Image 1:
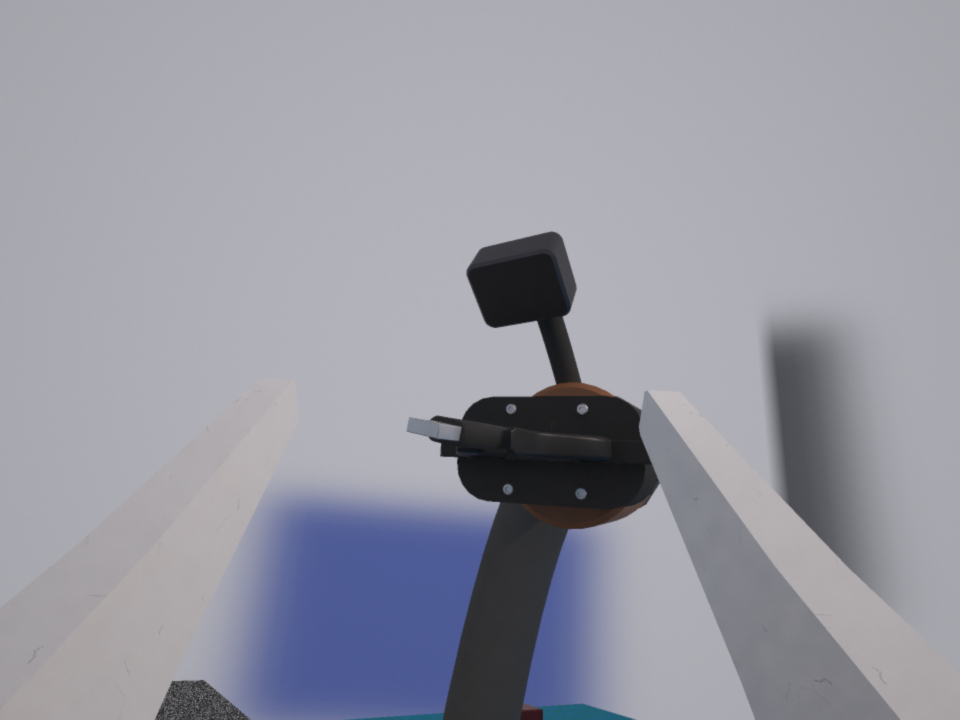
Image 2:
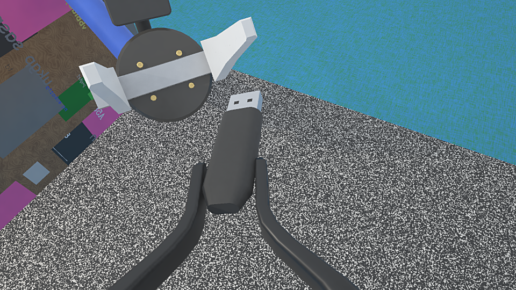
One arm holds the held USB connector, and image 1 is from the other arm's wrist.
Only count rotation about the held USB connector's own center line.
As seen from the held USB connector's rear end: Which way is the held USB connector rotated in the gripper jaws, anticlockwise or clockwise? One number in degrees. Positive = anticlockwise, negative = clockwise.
10
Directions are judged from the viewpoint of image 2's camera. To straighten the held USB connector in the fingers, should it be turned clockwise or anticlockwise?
clockwise
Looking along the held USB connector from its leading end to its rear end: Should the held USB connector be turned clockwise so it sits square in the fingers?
no
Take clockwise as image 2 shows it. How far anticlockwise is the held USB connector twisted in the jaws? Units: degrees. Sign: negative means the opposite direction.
10
